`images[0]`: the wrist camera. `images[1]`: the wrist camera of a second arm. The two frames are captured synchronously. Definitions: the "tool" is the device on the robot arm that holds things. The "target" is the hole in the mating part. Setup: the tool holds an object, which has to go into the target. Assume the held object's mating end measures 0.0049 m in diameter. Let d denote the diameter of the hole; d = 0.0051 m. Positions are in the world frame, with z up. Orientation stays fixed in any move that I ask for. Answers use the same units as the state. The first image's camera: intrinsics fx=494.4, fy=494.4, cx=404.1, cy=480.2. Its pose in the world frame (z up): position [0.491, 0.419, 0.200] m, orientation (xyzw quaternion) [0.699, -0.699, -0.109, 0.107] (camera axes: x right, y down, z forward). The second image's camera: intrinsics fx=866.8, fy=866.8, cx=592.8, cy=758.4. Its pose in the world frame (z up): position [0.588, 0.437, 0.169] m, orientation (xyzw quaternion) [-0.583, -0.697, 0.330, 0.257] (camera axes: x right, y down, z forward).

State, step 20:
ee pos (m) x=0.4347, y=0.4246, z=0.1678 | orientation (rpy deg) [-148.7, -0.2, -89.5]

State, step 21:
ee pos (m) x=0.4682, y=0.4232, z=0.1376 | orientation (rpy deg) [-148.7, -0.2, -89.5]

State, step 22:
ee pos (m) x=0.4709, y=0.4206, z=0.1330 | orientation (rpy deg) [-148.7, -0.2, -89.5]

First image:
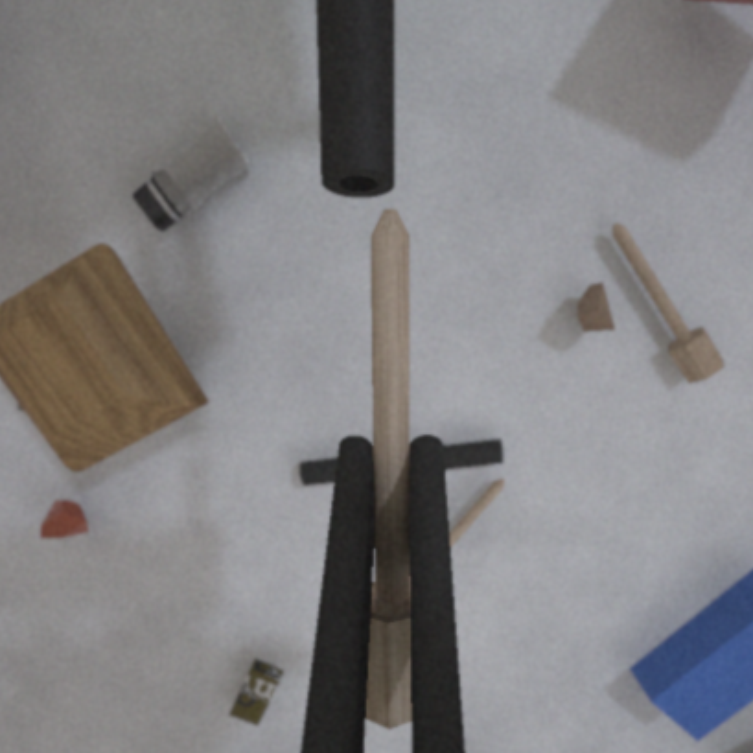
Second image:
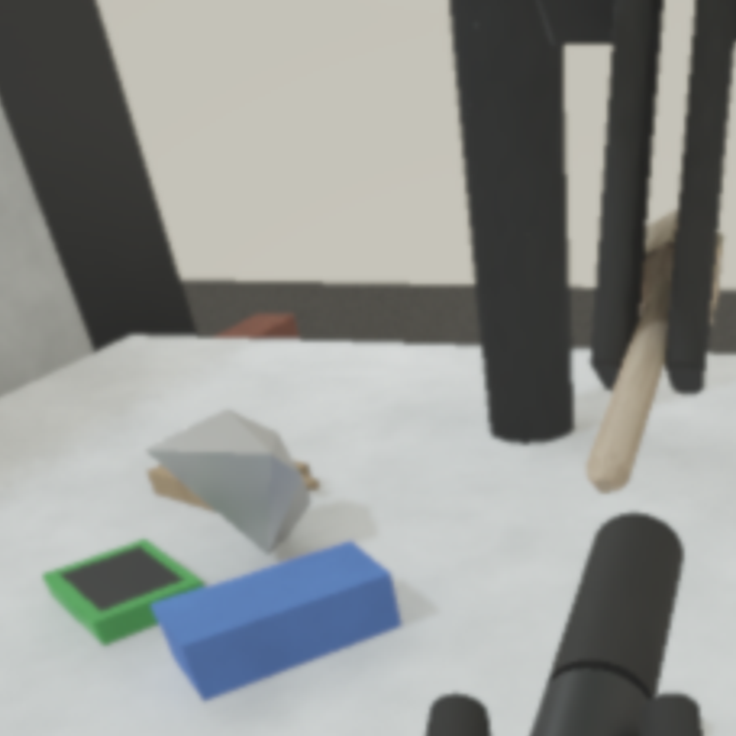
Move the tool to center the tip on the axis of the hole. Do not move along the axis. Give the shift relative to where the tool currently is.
x=-0.0006, y=0.0042, z=-0.0046
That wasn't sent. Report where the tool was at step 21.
x=0.4682, y=0.4232, z=0.1376
